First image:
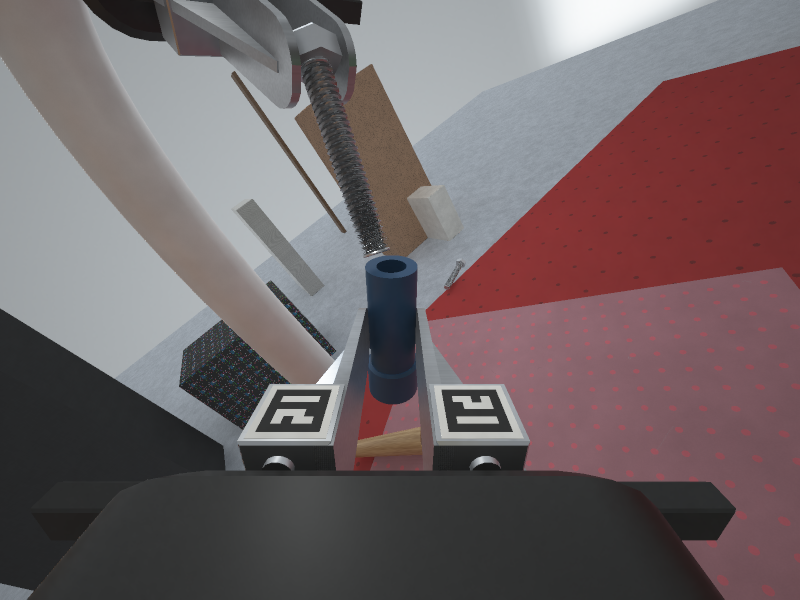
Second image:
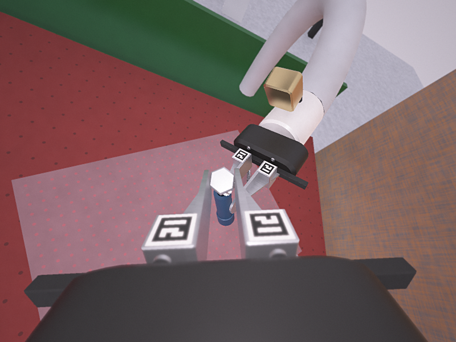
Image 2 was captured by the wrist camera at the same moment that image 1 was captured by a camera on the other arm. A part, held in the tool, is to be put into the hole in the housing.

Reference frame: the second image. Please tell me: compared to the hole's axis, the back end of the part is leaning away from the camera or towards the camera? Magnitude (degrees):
28 degrees towards
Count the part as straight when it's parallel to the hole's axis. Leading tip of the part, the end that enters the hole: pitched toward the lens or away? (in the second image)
Away
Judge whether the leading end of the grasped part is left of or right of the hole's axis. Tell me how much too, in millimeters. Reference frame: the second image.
4 mm right
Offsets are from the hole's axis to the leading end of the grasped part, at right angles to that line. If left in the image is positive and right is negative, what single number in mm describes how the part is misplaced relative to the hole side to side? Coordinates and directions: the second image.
-4 mm
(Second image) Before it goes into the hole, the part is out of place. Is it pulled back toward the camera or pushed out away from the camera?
Pulled back
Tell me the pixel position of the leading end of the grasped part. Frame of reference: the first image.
(376, 254)
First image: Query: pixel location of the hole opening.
(391, 266)
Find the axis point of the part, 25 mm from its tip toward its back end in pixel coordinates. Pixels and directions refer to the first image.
(352, 179)
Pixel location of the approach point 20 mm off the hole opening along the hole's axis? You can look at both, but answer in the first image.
(390, 208)
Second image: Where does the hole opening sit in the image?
(222, 192)
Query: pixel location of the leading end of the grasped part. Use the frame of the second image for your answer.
(226, 190)
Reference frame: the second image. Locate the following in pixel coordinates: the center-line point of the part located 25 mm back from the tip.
(225, 187)
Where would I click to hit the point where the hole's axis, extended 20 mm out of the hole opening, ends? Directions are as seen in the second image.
(220, 180)
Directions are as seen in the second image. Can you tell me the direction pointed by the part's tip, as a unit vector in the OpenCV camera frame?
[0.04, 0.20, 0.98]
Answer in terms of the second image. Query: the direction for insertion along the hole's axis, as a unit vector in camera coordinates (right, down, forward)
[0.06, 0.64, 0.77]
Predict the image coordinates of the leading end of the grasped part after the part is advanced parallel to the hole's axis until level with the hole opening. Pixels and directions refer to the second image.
(226, 193)
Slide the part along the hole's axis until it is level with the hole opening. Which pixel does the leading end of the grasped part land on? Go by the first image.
(377, 267)
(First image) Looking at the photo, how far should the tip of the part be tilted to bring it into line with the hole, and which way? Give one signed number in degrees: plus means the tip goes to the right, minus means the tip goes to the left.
-17°
